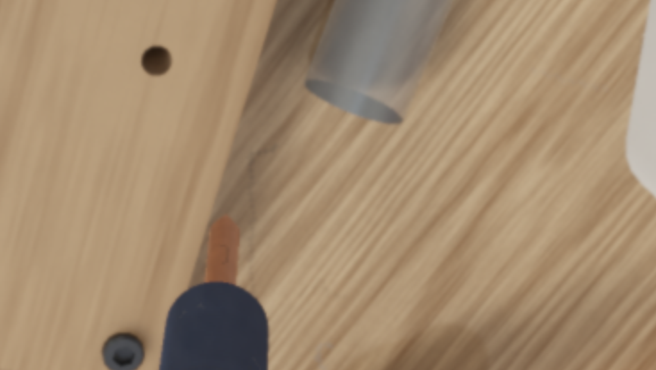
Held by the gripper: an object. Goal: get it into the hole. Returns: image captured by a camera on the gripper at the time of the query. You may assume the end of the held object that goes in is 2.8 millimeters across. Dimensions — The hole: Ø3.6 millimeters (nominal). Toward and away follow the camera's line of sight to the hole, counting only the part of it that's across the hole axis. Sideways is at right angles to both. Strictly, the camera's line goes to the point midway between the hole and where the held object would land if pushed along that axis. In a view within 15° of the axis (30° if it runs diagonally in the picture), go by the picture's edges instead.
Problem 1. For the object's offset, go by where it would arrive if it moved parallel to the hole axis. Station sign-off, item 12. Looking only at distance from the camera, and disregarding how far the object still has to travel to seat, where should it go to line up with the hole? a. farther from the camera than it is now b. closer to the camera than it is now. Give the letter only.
b
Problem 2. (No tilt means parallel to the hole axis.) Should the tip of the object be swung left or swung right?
It should be swung left.
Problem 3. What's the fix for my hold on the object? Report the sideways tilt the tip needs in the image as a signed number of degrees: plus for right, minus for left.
-10°
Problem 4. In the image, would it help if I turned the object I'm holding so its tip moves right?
No
